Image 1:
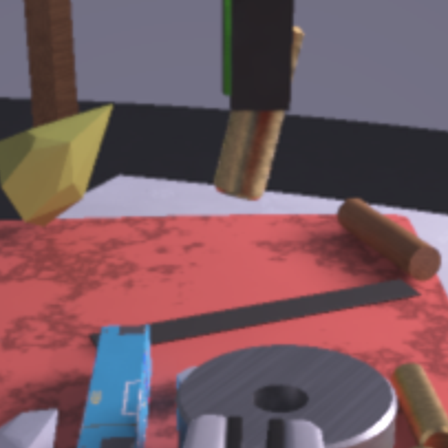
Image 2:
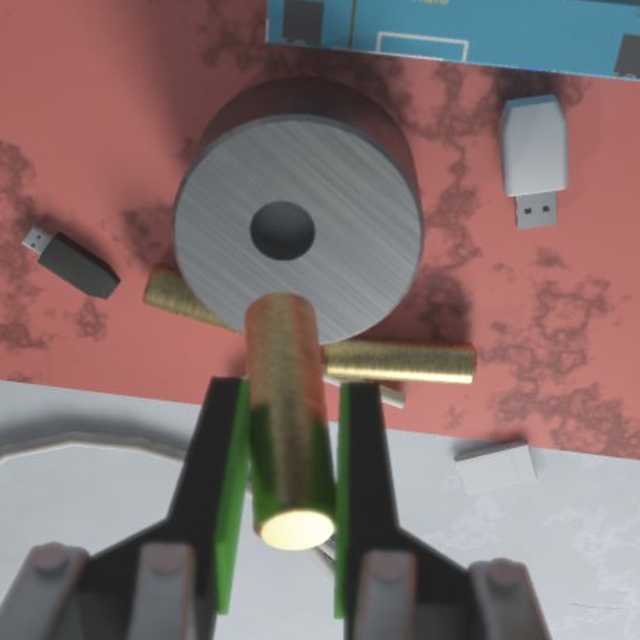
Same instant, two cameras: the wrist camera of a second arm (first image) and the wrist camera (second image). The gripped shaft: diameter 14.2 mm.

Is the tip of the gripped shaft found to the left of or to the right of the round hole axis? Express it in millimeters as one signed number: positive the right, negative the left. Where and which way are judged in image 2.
2
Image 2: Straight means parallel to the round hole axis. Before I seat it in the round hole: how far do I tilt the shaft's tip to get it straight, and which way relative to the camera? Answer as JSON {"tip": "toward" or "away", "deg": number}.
{"tip": "away", "deg": 14.6}
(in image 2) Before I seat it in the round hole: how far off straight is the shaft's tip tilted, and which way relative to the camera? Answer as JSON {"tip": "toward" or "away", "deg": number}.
{"tip": "toward", "deg": 14.6}
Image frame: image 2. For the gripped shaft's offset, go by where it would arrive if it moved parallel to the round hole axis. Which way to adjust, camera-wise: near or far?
Far.
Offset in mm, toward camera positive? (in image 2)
12 mm
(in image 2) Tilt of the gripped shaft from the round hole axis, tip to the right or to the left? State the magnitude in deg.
Left, 9.2°
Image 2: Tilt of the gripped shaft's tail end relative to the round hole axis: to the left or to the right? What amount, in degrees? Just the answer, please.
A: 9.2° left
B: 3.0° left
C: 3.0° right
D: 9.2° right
D
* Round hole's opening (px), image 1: (279, 398)
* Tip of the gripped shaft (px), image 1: (236, 195)
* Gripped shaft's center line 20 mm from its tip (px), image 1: (254, 126)
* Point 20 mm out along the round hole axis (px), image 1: (280, 339)
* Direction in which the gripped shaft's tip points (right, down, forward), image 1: [-0.23, 0.92, 0.33]
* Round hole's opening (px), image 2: (282, 231)
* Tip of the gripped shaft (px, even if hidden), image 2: (279, 312)
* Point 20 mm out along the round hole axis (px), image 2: (277, 265)
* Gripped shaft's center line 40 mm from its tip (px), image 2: (293, 481)
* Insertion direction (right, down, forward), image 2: [0.02, -0.52, 0.85]
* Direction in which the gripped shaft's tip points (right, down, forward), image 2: [-0.10, -0.73, 0.68]
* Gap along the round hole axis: 64 mm
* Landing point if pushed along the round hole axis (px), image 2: (297, 190)
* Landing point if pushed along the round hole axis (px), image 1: (239, 394)
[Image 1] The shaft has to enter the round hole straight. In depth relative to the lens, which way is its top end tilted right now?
Away from the lens
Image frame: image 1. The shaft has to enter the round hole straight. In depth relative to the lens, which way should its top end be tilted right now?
Toward the lens
